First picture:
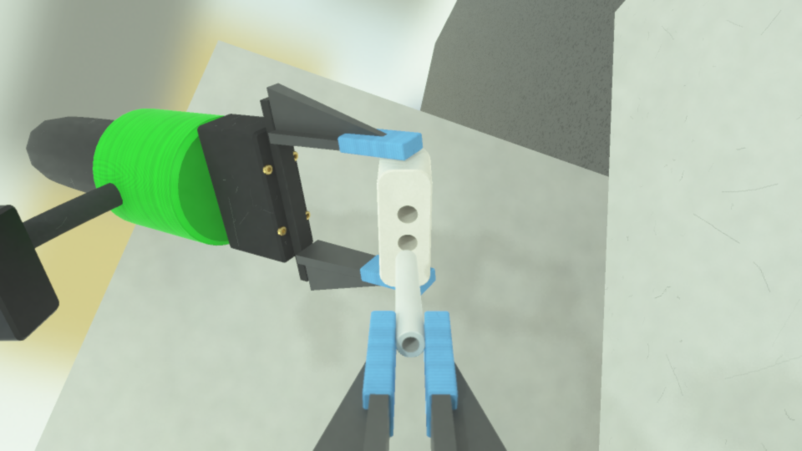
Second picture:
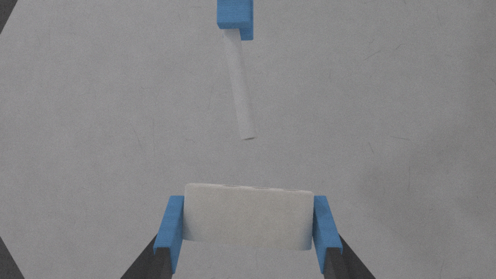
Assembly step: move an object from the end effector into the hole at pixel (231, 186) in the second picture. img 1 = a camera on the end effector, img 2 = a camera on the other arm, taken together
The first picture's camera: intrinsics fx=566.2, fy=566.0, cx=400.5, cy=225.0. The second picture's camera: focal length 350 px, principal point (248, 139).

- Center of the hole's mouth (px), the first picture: (407, 214)
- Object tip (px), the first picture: (406, 260)
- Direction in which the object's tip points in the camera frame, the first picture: [-0.01, -0.30, 0.96]
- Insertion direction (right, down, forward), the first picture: [0.01, -0.51, 0.86]
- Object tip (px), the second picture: (249, 138)
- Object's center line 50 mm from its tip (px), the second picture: (232, 39)
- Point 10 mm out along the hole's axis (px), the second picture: (232, 164)
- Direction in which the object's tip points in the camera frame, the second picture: [0.17, 0.98, -0.14]
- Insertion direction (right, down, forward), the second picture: [-0.06, 0.99, -0.09]
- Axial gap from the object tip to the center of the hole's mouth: 2.28 cm
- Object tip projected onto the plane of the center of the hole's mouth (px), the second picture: (246, 187)
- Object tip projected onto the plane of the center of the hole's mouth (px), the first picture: (406, 229)
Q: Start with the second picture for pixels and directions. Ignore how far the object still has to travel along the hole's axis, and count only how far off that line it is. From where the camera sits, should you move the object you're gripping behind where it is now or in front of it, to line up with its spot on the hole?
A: Behind
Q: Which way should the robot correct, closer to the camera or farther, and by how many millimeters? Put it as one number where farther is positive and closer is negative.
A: +1.3 mm
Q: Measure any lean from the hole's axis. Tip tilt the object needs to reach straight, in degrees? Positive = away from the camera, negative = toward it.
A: +3.2°
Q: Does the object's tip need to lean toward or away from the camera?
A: It needs to lean away from the camera.
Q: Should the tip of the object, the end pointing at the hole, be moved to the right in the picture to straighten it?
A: No
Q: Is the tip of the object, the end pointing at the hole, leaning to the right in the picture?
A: Yes
